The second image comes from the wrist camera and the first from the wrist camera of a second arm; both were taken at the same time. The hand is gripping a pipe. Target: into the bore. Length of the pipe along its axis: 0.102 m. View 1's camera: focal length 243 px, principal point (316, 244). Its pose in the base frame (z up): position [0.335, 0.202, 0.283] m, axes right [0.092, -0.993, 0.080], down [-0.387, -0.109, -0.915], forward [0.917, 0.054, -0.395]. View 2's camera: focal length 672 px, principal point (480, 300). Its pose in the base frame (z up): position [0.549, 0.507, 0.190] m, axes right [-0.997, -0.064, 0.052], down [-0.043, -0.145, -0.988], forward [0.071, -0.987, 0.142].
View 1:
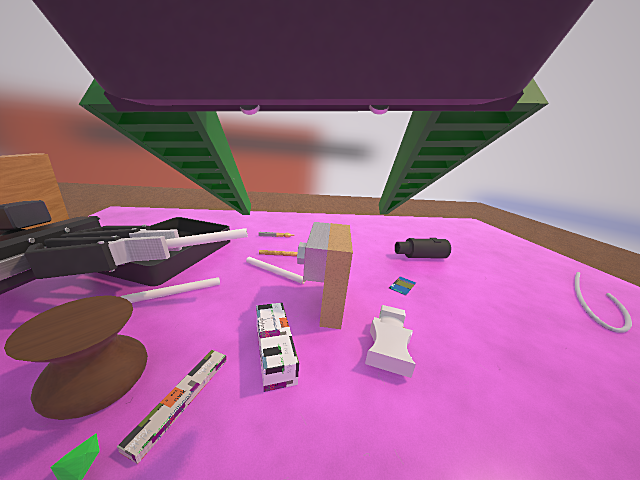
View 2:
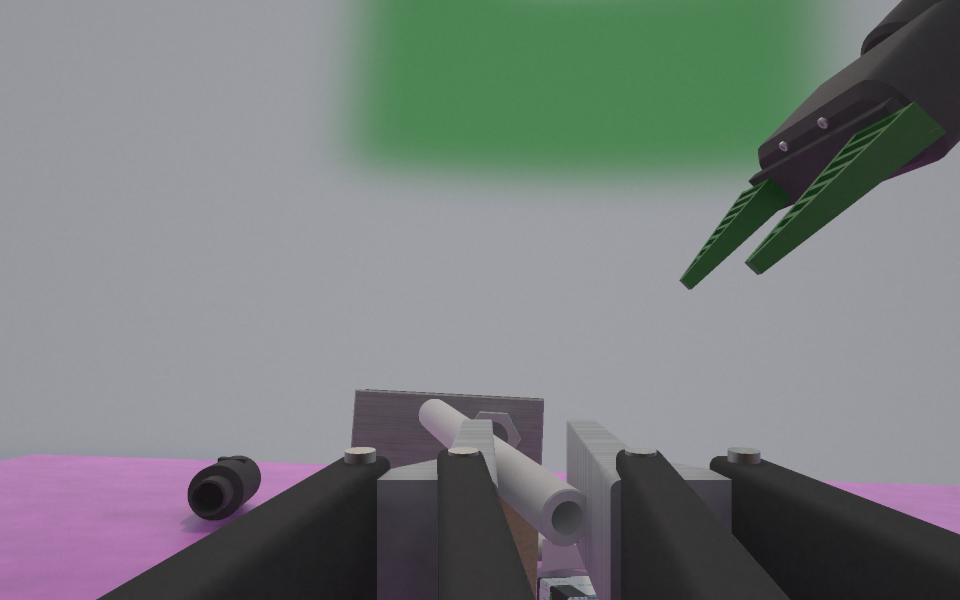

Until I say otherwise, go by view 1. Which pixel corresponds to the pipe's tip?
(247, 232)
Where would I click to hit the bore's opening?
(298, 252)
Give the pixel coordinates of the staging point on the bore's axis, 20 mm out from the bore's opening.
(279, 250)
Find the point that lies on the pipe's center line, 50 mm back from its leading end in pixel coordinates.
(198, 239)
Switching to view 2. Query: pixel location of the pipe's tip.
(434, 414)
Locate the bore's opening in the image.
(492, 437)
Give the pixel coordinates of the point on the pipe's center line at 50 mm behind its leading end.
(479, 450)
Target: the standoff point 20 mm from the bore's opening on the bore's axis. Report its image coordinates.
(489, 440)
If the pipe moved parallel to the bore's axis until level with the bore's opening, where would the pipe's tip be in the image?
(453, 411)
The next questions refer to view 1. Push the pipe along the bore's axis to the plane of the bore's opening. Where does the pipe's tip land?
(301, 238)
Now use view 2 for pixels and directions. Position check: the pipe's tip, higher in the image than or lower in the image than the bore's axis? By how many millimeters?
Higher, 11 mm
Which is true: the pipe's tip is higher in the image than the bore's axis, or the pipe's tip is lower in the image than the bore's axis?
Higher
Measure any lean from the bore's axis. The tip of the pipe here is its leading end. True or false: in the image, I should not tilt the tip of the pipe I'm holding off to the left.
True
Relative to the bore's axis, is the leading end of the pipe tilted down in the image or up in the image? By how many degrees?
Up, 9 degrees
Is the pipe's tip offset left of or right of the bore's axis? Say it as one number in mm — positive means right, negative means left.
-16
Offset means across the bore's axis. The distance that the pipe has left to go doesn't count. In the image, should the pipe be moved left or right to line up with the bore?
Right
